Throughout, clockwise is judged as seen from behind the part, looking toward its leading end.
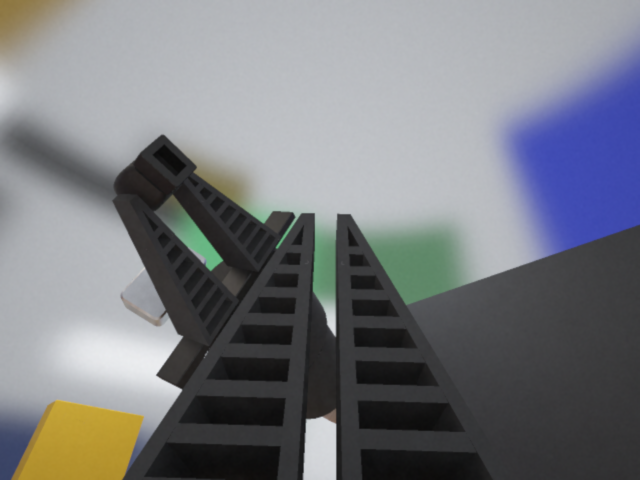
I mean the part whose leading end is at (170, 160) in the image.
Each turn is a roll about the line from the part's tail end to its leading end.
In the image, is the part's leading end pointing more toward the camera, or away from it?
toward

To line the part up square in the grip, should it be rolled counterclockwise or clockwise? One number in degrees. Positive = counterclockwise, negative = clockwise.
-0.6
